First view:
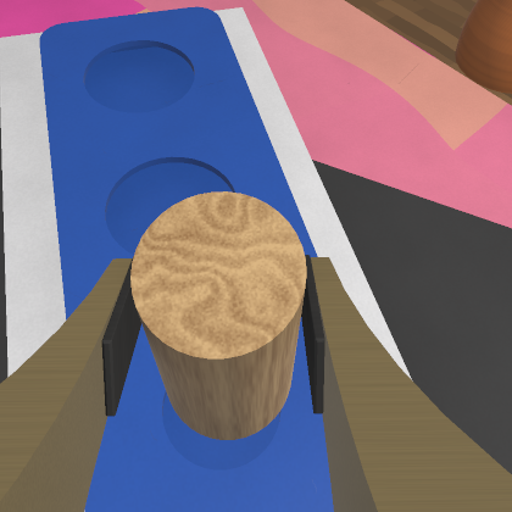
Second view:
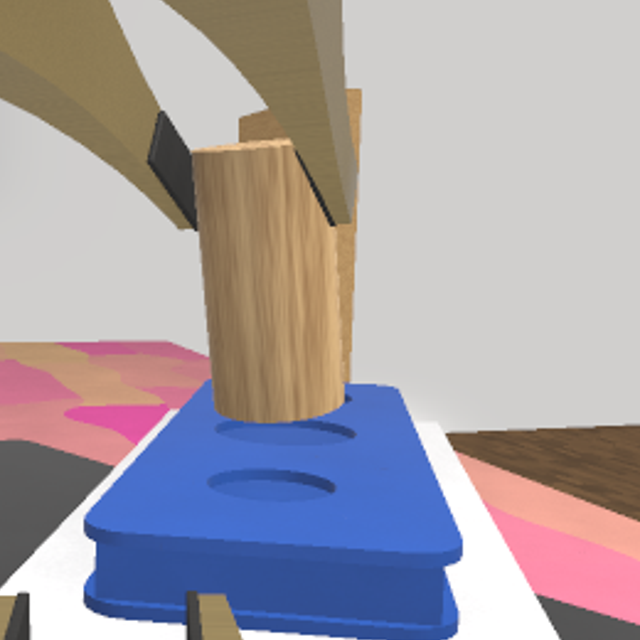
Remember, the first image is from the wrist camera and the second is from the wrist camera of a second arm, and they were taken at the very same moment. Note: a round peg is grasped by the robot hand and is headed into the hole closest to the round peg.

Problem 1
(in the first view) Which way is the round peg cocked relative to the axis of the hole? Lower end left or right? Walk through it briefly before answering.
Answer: Lower end at [228, 370]
30 mm back along its center line: [223, 317]
If it were straight, that would be at [233, 289]
The difference has a component of 8.2 px left
At about 5.92 px/mm, that's 8.2 / 5.92 = 1.4 mm
Its tail end leans asin(1.4 / 30) = 3° that way, so its lower end points right
Answer: Right

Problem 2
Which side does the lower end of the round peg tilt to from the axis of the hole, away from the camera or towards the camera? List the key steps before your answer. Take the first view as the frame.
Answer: Lower end at [228, 370]
30 mm back along its center line: [223, 317]
If it were straight, that would be at [233, 289]
The difference has a component of 26.9 px towards the camera
At about 5.35 px/mm, that's 26.9 / 5.35 = 5.0 mm
Its tail end leans asin(5.0 / 30) = 10° that way, so its lower end points away from the camera
Answer: Away

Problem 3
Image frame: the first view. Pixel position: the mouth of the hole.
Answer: [221, 406]

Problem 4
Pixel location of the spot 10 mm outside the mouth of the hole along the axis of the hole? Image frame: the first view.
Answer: [222, 385]

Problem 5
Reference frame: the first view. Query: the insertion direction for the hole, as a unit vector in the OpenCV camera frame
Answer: [-0.06, 0.74, 0.67]

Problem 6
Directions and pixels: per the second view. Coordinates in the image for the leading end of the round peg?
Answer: [278, 401]

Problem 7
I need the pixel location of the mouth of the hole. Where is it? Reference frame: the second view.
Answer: [270, 484]

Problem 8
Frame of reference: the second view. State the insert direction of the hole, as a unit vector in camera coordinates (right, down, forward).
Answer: [-0.02, 0.99, 0.11]

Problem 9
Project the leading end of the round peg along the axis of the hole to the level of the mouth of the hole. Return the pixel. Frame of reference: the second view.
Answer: [276, 484]

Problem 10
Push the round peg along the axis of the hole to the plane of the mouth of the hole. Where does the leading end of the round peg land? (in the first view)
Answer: [226, 406]

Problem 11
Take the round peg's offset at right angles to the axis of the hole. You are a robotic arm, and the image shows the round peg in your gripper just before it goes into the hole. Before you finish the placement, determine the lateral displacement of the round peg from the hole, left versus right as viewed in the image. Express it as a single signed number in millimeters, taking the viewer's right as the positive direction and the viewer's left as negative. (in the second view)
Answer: +1.0 mm

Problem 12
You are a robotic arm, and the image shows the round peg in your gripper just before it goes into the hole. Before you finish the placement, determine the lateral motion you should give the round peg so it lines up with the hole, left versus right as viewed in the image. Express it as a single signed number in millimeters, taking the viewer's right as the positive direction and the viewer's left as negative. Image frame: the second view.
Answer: -1.0 mm
